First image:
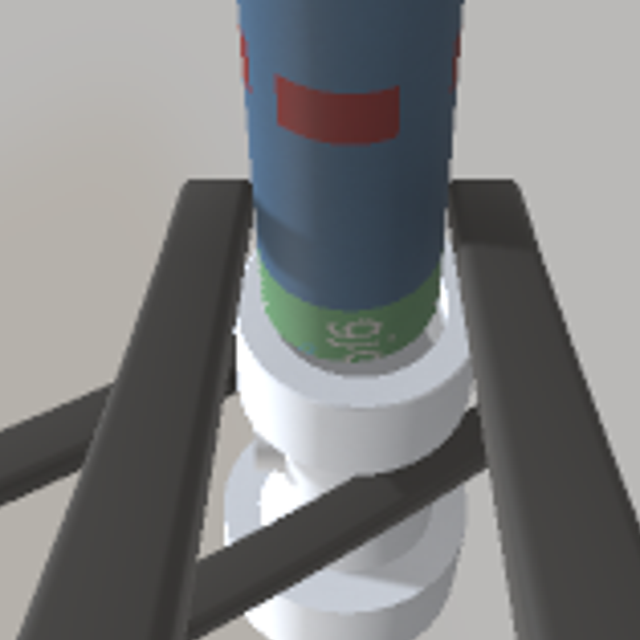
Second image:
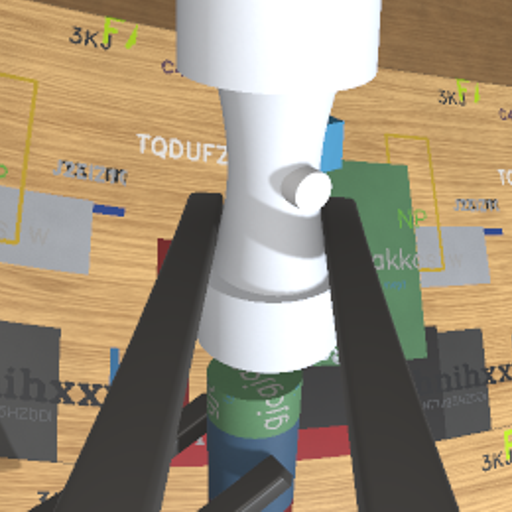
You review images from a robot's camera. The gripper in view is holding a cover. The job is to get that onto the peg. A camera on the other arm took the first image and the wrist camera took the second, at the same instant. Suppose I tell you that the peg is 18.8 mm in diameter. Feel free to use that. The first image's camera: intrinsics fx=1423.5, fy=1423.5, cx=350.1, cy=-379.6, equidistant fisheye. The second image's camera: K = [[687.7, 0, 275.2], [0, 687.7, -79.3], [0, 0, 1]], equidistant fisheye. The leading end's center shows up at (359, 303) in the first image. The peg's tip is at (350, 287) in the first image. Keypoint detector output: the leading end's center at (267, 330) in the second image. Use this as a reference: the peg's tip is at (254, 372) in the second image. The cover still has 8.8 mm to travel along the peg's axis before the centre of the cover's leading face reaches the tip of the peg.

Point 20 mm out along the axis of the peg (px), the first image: (350, 376)
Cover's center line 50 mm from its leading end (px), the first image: (346, 491)
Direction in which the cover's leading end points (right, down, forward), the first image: [0.03, -0.87, -0.49]
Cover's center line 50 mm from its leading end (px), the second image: (275, 93)
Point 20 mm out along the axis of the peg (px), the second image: (257, 290)
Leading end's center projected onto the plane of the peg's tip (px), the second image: (266, 365)
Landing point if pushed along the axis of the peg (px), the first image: (360, 261)

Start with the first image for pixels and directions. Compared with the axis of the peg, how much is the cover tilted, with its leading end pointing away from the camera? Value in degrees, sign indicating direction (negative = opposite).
1

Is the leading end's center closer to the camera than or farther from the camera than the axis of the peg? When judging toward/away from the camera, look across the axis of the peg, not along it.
Farther

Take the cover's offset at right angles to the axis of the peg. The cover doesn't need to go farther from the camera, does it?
No, it doesn't.

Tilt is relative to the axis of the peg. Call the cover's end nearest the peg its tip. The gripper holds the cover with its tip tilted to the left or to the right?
The tip is tilted to the right.

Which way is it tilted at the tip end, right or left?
right

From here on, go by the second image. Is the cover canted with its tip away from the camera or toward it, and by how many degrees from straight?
Tip away from the camera, 2°

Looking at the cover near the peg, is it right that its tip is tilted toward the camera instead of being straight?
No
